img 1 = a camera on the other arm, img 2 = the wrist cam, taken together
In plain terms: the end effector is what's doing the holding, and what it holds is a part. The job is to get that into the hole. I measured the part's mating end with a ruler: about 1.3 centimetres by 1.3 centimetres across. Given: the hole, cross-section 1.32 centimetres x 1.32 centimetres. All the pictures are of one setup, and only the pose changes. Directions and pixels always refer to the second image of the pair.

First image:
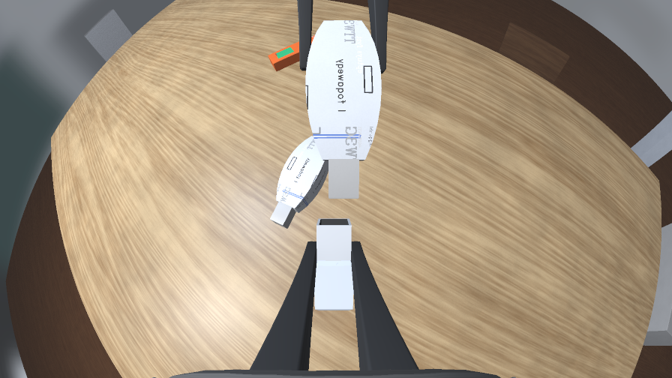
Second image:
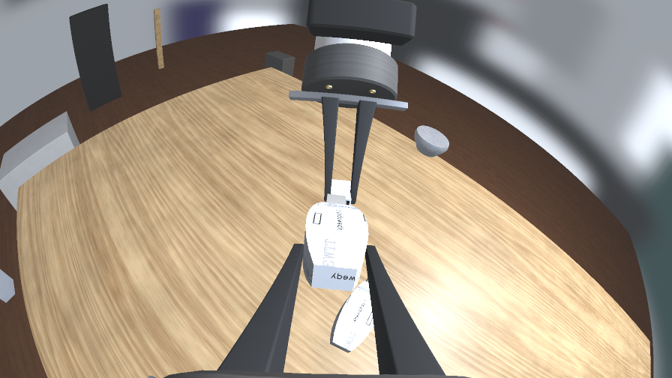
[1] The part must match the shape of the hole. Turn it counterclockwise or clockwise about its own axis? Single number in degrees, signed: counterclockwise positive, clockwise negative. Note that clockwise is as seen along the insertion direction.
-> +2.2
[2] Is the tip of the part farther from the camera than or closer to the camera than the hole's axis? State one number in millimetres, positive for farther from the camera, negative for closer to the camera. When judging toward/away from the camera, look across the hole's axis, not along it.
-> -10
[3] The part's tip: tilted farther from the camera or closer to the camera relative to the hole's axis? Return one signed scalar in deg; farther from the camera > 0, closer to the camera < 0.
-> 0.0
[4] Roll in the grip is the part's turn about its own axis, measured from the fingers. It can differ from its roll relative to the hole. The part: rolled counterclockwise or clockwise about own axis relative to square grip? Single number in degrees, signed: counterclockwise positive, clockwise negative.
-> -6.1
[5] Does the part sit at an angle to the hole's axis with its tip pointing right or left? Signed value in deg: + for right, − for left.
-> 0.0
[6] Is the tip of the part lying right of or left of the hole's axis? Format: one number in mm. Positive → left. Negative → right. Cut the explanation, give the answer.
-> +3
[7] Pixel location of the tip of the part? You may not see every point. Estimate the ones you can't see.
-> (335, 202)

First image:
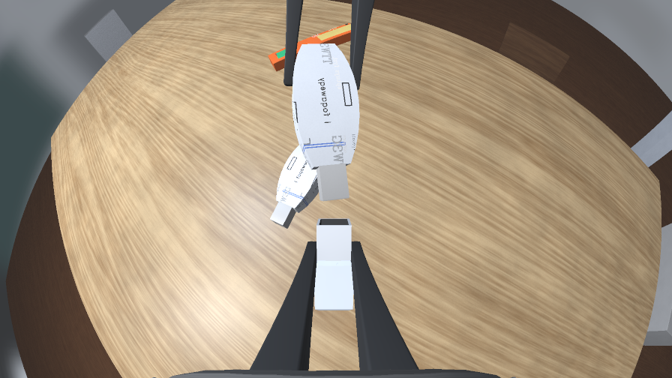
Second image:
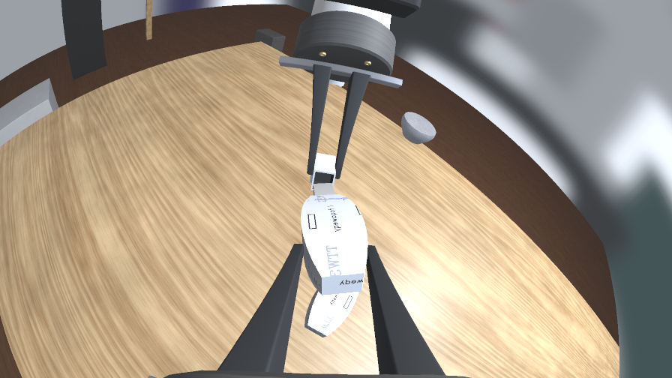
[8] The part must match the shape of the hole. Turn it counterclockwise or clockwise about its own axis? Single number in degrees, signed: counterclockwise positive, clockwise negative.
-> -10.1
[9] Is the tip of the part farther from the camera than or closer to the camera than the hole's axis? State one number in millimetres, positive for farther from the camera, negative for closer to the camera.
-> +3
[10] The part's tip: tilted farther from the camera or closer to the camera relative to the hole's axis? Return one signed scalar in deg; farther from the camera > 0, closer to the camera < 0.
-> -5.8
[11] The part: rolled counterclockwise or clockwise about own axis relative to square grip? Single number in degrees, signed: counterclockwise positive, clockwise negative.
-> -0.1
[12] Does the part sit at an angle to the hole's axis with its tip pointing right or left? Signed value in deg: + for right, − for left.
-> -5.5
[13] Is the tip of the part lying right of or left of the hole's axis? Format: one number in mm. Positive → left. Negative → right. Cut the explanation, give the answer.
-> +1
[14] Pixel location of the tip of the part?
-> (322, 191)

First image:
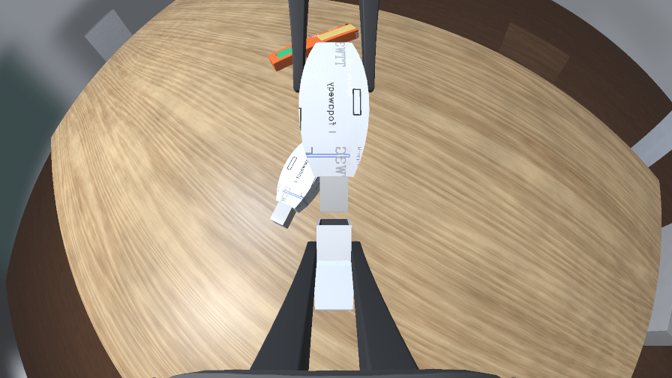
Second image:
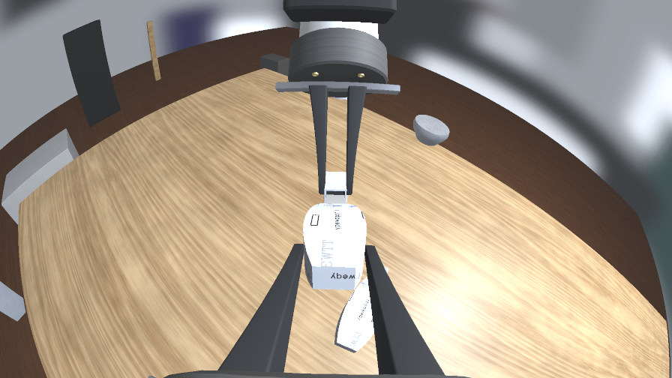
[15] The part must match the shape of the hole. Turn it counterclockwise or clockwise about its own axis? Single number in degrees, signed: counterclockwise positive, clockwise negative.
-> 0.0
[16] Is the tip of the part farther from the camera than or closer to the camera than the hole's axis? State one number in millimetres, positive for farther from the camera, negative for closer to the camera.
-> 0
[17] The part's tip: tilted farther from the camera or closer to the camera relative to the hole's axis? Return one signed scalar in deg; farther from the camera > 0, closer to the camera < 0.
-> 0.0
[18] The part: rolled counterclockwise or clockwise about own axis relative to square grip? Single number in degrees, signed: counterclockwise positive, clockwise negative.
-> 0.0
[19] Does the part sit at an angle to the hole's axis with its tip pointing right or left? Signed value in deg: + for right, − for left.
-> 0.0
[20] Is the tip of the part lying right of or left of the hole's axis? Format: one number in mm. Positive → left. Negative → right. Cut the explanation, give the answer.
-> 0
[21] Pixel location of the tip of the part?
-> (335, 202)
